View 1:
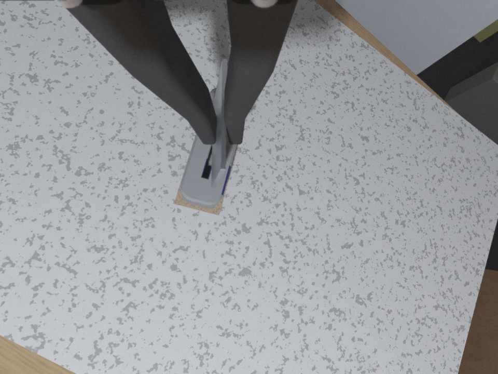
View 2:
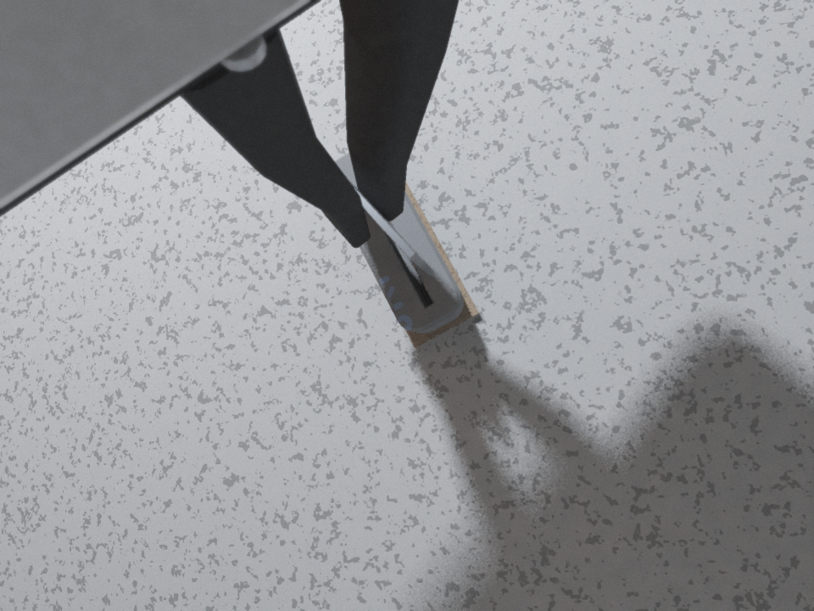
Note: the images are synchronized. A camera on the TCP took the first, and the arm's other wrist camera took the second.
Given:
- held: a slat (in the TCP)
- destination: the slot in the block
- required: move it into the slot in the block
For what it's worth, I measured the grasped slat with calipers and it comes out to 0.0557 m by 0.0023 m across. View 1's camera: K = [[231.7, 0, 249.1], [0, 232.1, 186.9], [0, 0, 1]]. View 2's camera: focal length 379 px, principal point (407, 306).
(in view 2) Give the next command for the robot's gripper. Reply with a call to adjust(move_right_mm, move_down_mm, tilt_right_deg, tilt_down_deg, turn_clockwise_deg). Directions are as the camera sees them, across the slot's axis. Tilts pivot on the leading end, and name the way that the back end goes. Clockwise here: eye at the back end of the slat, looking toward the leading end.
adjust(3.1, 6.7, 0, -2, 14)
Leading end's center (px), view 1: (214, 143)
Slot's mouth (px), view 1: (217, 136)
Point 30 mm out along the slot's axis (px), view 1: (222, 115)
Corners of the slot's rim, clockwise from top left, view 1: (225, 97), (230, 99), (207, 178), (202, 176)
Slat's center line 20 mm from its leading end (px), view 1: (218, 129)
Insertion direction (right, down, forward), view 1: [-0.23, 0.17, 0.96]
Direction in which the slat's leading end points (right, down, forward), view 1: [-0.26, 0.20, 0.95]
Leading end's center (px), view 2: (384, 222)
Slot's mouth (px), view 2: (395, 242)
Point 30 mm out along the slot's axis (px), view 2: (373, 218)
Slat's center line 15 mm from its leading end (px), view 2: (373, 210)
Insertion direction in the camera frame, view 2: [0.20, 0.08, 0.98]
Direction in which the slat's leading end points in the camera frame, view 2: [0.20, 0.04, 0.98]
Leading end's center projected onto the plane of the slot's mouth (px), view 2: (387, 225)
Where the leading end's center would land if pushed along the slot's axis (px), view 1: (213, 146)
